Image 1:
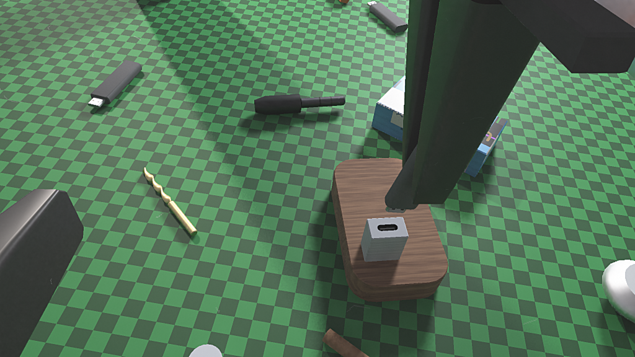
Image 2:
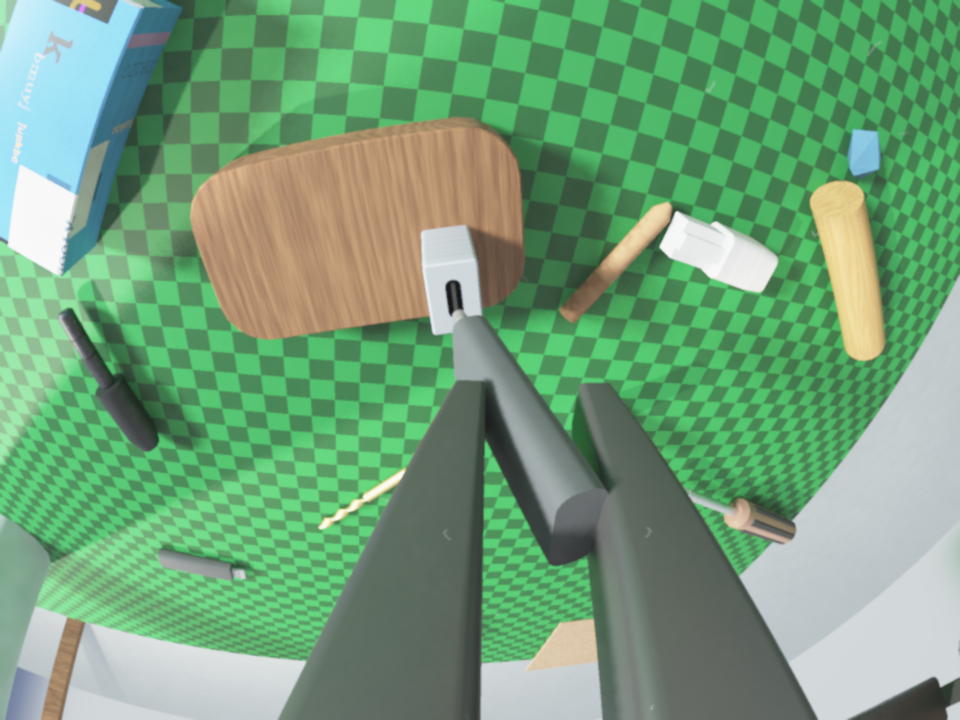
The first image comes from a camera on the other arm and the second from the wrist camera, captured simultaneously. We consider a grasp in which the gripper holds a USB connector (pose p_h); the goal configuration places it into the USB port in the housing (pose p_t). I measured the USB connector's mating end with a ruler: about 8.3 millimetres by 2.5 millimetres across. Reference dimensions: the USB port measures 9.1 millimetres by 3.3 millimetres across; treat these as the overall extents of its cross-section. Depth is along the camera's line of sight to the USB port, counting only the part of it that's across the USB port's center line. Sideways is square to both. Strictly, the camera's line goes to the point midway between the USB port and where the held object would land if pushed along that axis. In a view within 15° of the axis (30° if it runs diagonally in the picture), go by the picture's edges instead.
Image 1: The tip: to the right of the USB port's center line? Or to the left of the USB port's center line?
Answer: right

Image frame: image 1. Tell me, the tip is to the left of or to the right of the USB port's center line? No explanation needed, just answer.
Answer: right

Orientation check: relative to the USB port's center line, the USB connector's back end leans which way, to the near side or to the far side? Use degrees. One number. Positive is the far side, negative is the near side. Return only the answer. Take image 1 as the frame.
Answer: -9

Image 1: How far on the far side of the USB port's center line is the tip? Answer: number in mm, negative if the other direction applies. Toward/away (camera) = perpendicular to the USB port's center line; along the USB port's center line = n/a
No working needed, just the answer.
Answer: 0.3
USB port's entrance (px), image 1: x=387, y=227
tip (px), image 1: x=395, y=210
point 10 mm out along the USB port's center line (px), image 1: x=392, y=213
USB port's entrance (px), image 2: x=454, y=299
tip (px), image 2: x=459, y=329
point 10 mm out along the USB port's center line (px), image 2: x=458, y=326
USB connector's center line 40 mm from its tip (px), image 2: x=552, y=488
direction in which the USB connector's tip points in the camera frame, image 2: [-0.31, -0.51, 0.80]
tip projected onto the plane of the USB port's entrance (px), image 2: x=454, y=296
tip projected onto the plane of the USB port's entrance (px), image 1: x=389, y=227
